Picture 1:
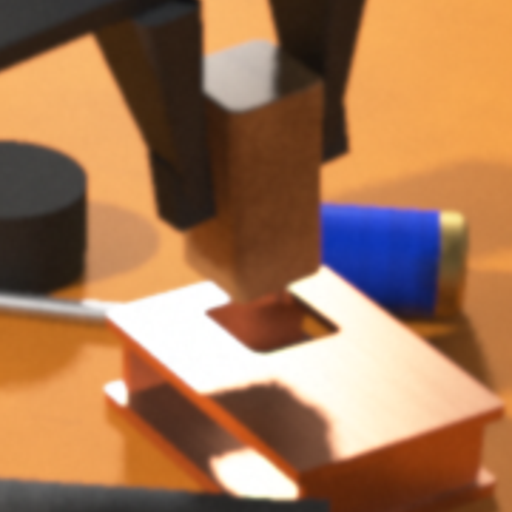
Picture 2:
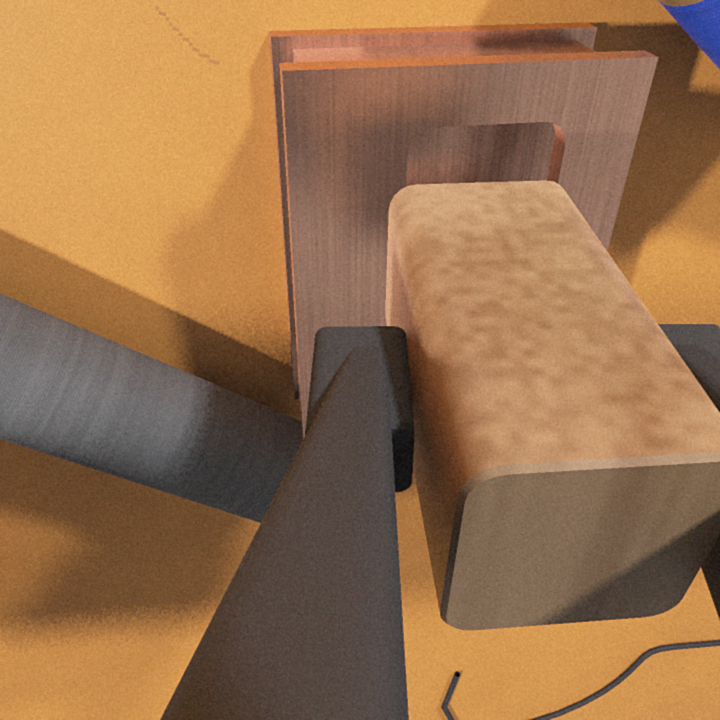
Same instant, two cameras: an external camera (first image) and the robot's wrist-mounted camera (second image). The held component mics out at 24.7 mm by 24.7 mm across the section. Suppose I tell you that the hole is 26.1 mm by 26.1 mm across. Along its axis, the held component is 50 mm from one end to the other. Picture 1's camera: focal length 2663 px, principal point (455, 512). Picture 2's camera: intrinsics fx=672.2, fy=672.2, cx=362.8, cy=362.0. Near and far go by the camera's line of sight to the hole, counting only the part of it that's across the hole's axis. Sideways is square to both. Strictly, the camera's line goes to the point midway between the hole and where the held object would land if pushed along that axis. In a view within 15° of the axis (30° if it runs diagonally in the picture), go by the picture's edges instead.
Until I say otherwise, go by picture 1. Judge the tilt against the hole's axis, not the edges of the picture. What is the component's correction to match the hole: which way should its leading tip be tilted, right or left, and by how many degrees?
Left, 3 degrees
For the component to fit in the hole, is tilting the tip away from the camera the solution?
No
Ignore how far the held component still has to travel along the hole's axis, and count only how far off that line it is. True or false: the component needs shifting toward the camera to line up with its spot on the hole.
False
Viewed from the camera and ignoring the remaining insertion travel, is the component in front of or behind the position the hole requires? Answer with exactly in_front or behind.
in_front
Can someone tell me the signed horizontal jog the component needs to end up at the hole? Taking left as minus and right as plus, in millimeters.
+5 mm
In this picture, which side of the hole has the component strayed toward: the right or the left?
It has strayed toward the left.
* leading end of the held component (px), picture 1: (252, 266)
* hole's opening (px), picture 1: (272, 320)
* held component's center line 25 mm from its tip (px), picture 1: (250, 172)
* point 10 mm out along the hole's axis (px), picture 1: (274, 283)
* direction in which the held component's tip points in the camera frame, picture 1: [-0.03, 0.78, 0.63]
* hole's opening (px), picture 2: (481, 203)
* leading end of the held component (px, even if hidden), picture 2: (470, 260)
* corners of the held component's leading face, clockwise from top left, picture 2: (393, 187), (565, 181), (535, 321), (387, 328)
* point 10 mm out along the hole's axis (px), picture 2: (501, 230)
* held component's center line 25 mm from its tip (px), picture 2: (514, 371)
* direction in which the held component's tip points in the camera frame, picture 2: [-0.08, -0.64, 0.76]
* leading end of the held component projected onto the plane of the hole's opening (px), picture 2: (439, 210)
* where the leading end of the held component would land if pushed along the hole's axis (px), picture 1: (249, 329)
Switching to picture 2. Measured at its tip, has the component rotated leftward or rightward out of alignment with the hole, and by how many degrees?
Rightward, 6°
